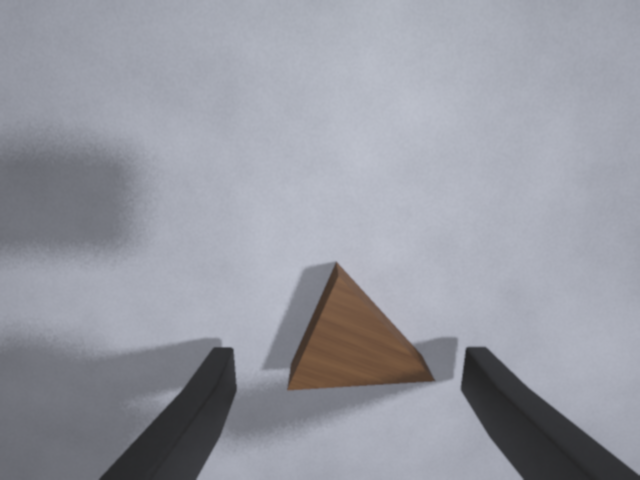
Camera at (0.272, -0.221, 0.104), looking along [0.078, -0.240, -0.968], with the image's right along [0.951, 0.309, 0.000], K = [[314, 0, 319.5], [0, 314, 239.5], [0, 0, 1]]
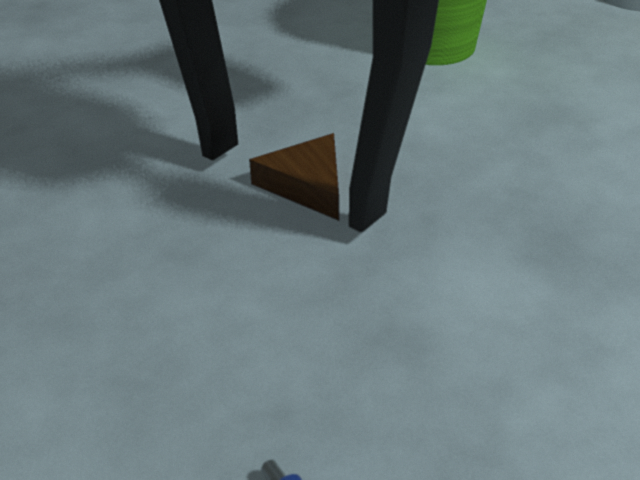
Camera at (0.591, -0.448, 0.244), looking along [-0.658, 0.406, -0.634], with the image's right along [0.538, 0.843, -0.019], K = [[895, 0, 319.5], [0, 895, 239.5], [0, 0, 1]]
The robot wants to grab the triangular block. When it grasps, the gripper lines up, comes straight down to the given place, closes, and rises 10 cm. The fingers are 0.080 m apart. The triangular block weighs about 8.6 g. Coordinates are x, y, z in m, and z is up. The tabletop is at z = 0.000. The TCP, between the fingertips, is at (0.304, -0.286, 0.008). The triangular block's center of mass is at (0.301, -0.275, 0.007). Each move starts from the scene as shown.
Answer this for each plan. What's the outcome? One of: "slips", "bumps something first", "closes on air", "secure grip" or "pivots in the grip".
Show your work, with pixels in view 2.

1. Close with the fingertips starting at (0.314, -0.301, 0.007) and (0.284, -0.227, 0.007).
Open fingertips: (272, 207) and (370, 125)
Their height above the table: 0.007 m
Way in: clear.
The fingers overlap it by 0.007 m from their tips.
Width at the pads: 0.039 m
Once gripped, the pads press on it head-on.
Weight: about 8.6 g
Center of mass: (307, 174), 0.005 m horizontally from the middle of where it's gripped
The pads can hold that.
Answer: secure grip

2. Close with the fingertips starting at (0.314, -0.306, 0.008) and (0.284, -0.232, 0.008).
Open fingertips: (263, 210) and (363, 128)
Their height above the table: 0.008 m
Way in: clear.
The fingers overlap it by 0.007 m from their tips.
Width at the pads: 0.039 m
Once gripped, the pads press on it head-on.
Weight: about 8.6 g
Center of mass: (307, 174), 0.005 m horizontally from the middle of where it's gripped
The pads can hold that.
Answer: secure grip

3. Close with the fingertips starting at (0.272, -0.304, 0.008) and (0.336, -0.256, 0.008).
Open fingertips: (222, 161) and (386, 195)
Their height above the table: 0.008 m
Way in: clear.
The fingers overlap it by 0.006 m from their tips.
Width at the pads: 0.045 m
Once gripped, the pads press on it about 10° from head-on.
Weight: about 8.6 g
Center of mass: (307, 174), 0.006 m horizontally from the middle of where it's gripped
The pads can hold that.
Answer: secure grip
